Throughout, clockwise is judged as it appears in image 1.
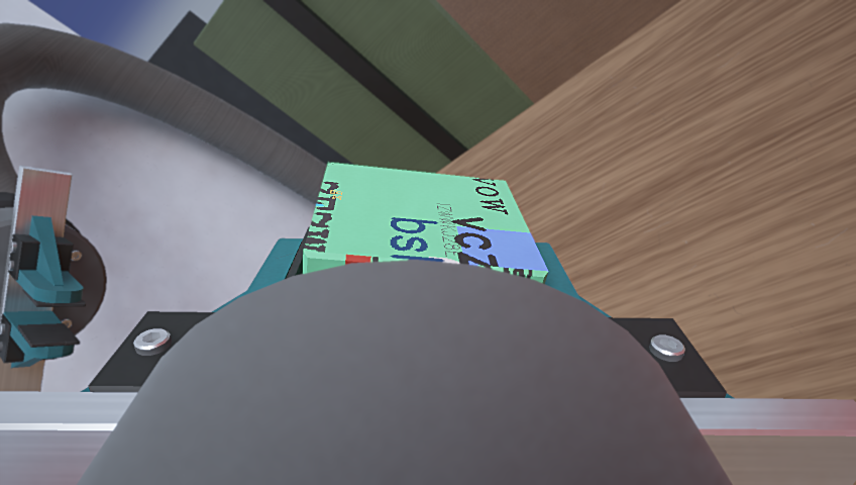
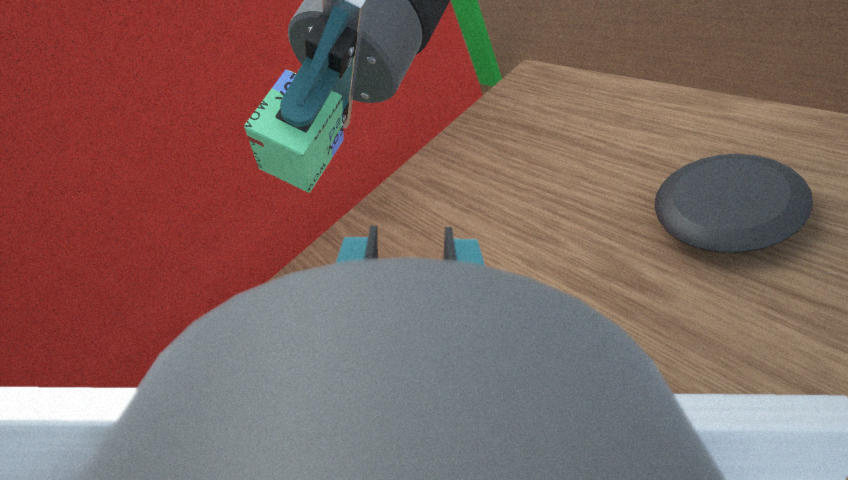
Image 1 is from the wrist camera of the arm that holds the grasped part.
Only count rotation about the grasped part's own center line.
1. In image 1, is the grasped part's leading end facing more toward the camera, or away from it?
Away
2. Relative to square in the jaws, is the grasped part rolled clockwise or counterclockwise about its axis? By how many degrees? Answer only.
Clockwise, 6°
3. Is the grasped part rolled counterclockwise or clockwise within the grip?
Clockwise
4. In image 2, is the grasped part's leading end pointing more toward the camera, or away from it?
Toward
